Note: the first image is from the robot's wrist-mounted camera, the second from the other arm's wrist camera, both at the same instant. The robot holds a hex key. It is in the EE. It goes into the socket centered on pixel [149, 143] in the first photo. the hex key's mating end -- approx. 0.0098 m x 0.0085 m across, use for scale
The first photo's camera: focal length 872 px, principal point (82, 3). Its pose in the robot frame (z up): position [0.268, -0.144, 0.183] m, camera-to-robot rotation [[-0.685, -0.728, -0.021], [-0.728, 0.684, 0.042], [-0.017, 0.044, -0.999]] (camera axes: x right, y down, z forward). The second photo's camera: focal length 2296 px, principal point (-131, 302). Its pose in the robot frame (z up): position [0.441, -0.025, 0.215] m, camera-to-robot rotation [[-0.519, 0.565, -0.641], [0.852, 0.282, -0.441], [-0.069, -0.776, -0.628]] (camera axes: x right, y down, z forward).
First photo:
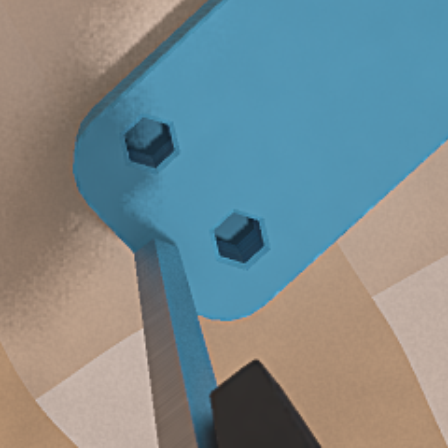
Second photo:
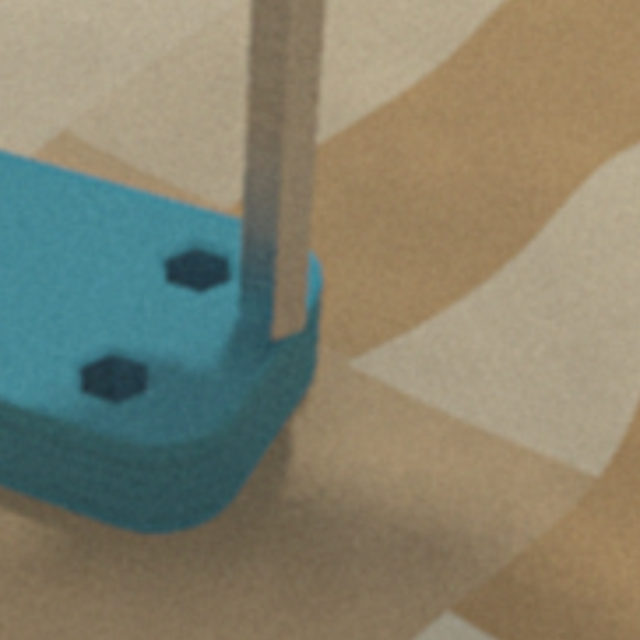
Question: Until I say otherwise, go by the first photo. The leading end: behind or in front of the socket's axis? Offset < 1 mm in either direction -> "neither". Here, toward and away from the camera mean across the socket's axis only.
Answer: Behind
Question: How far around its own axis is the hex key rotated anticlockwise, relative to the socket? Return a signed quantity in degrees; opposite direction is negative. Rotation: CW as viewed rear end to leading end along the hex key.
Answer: -4
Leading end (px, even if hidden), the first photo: (157, 262)
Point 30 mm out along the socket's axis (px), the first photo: (160, 182)
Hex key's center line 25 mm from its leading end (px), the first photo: (168, 314)
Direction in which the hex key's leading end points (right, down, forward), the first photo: [0.02, -0.04, 1.00]
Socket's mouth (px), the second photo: (114, 373)
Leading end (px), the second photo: (270, 320)
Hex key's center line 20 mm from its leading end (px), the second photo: (277, 198)
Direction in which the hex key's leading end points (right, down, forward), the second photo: [0.07, 0.78, 0.63]
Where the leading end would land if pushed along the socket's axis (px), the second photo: (270, 328)
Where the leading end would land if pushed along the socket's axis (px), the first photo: (157, 259)
